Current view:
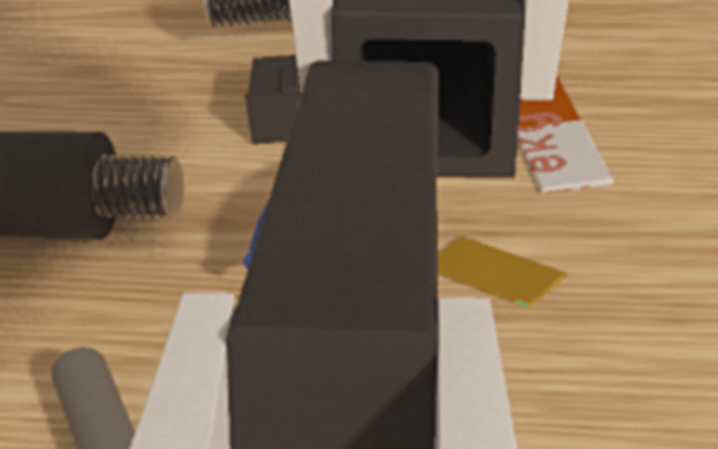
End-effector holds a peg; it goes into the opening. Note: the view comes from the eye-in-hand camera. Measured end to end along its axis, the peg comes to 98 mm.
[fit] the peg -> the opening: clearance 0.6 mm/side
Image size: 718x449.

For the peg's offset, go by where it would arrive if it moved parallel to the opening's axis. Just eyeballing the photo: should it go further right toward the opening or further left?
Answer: It should go further right.
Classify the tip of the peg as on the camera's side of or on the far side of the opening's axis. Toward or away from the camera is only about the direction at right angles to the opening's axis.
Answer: Far side
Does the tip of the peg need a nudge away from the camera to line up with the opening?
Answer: No
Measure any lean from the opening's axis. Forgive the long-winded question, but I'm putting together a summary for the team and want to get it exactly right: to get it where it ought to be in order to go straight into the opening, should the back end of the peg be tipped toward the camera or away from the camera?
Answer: Away
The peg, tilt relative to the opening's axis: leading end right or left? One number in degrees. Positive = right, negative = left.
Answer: 1
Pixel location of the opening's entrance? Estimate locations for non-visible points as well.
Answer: [426, 99]
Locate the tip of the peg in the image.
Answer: [372, 123]
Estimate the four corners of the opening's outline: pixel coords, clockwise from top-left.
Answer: [359, 38], [497, 40], [490, 157], [360, 155]
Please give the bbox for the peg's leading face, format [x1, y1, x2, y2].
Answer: [308, 59, 437, 186]
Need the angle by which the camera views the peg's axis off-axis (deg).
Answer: 16
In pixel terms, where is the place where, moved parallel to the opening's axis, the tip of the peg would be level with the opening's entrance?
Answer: [372, 114]
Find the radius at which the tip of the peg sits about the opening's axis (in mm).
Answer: 8.5
